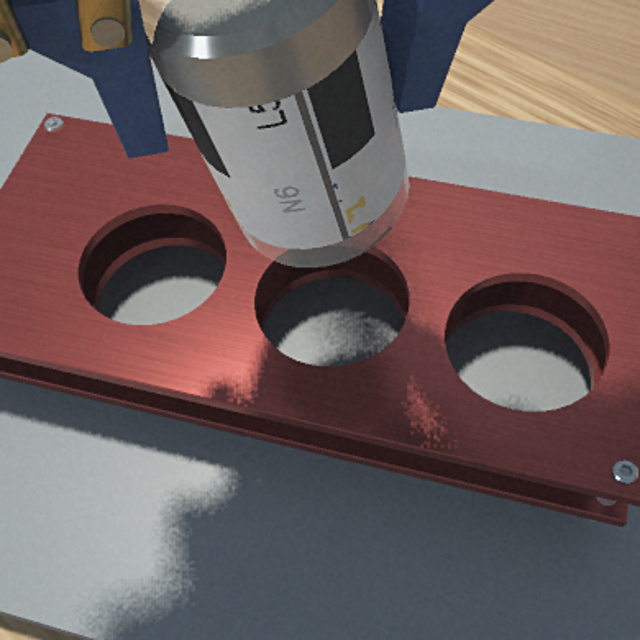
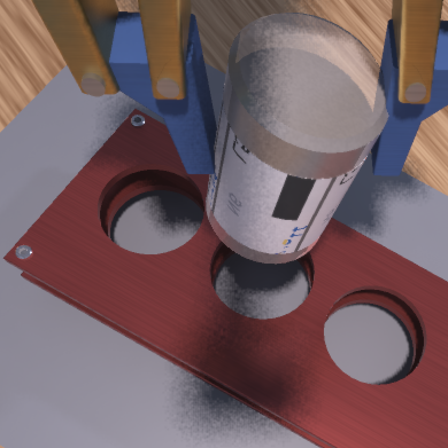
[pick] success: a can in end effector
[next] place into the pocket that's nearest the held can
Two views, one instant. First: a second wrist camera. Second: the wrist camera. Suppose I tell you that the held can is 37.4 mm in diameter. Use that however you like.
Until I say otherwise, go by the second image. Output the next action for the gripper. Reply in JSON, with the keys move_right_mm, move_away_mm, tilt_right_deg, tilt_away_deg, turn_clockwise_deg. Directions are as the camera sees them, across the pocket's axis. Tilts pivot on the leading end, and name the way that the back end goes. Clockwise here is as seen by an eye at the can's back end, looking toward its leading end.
{"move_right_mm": -0.4, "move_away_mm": -1.3, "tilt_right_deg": -10, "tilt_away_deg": -1, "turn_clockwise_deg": 0}
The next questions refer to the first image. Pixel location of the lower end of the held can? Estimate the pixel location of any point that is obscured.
(323, 199)
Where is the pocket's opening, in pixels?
(331, 298)
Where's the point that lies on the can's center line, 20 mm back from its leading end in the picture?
(300, 133)
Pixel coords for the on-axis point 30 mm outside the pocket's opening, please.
(326, 223)
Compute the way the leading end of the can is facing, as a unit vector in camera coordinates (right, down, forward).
[0.21, 0.41, 0.89]
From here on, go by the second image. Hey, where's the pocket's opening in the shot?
(262, 270)
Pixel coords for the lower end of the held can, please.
(265, 213)
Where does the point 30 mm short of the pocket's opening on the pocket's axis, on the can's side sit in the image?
(263, 231)
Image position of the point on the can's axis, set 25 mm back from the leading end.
(282, 165)
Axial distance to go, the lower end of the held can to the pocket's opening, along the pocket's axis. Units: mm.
39 mm
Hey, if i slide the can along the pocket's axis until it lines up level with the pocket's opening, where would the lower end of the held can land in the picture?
(263, 267)
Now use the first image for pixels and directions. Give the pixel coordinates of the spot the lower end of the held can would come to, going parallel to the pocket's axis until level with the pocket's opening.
(331, 303)
